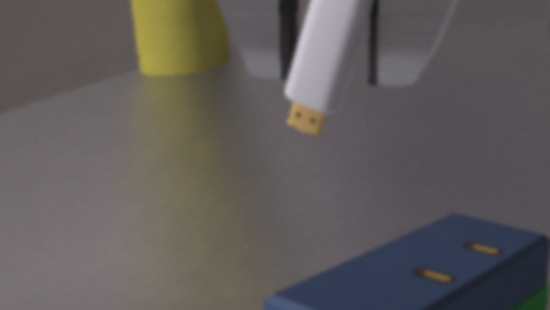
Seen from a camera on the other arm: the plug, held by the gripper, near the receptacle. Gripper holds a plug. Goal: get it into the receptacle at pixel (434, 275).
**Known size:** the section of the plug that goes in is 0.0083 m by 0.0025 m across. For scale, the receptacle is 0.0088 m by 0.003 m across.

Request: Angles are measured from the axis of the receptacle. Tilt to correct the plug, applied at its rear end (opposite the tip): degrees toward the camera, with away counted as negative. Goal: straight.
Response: -11°
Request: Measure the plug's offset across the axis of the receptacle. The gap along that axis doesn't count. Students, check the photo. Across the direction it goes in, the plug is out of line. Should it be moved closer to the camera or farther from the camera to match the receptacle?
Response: Closer
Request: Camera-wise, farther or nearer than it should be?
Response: Farther
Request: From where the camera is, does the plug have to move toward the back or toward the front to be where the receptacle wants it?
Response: front
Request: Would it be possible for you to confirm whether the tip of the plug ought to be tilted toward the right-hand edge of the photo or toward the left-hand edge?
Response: It ought to be tilted toward the right-hand edge.
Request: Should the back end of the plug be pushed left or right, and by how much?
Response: Left, 16°
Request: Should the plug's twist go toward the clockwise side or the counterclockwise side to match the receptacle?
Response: clockwise
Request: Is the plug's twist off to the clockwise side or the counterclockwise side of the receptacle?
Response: counterclockwise
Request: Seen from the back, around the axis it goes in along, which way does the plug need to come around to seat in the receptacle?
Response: Clockwise
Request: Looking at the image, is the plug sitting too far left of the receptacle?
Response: Yes
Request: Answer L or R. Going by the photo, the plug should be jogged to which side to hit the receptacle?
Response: R
